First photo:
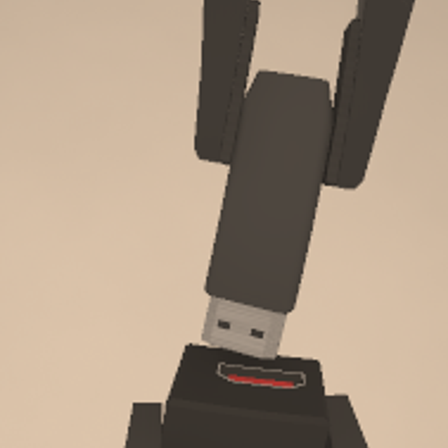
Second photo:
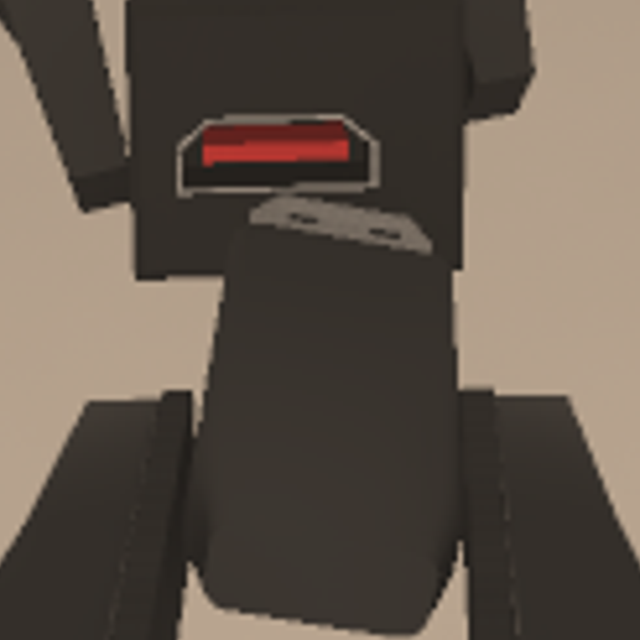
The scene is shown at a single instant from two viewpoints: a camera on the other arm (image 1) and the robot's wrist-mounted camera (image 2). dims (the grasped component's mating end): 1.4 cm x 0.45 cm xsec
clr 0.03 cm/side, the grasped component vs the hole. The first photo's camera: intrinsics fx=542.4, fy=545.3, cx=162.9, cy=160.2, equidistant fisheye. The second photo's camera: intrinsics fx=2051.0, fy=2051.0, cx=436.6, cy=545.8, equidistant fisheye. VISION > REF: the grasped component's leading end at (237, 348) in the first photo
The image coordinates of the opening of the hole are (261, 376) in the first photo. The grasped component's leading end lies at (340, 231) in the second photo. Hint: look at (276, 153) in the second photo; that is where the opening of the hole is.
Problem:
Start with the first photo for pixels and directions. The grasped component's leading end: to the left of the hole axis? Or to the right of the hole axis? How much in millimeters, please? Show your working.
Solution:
Tip at (237, 348), hole at (261, 376)
Gap along the axis ≈ 1.9 mm
Pushed straight in, it lands at (236, 358)
Its miss has a component of 27.8 px to the left
Scale that way ≈ 5.63 px/mm
Offset = 27.8 / 5.63 = 4.9 mm
Answer: 4.9 mm left

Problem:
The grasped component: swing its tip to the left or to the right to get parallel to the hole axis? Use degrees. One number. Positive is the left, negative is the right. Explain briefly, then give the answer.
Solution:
Tip at (237, 348)
30 mm back along its center line: (274, 185)
If it were straight, that would be at (260, 185)
The difference has a component of 13.3 px to the right
At about 5.83 px/mm, that's 13.3 / 5.83 = 2.3 mm
Its rear end leans asin(2.3 / 30) = 4° that way, so its tip points to the left
Answer: -4

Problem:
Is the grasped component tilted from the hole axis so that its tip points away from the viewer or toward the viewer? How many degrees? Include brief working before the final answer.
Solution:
If it were straight, the grasped component would be seen about 63° from end-on
It's seen about 73° from end-on
Its rear end leans 73 - 63 = 10° away from the viewer, so its tip points toward the viewer
Answer: 10 degrees toward

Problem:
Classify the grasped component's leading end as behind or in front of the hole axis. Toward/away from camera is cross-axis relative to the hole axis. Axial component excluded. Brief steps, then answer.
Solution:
Tip at (237, 348), hole at (261, 376)
Gap along the axis ≈ 1.9 mm
Pushed straight in, it lands at (236, 358)
Its miss has a component of 15.0 px away from the viewer
Scale that way ≈ 2.68 px/mm
Offset = 15.0 / 2.68 = 5.6 mm
Answer: behind

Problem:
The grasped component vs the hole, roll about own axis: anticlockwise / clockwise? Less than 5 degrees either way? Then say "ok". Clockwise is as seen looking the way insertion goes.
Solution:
clockwise

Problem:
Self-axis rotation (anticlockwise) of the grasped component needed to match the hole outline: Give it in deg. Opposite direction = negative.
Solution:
11

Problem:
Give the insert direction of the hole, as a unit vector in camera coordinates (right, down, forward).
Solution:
[-0.09, 0.99, 0.14]

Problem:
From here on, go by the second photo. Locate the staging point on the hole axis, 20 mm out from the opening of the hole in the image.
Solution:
(284, 209)

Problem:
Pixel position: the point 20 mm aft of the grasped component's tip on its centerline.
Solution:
(333, 346)

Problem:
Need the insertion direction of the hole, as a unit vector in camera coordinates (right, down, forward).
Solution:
[-0.10, -0.37, 0.92]

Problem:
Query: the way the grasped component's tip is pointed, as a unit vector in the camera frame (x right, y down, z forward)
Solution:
[-0.02, -0.53, 0.85]

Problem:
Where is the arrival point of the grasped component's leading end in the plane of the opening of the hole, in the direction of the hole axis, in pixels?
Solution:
(338, 225)
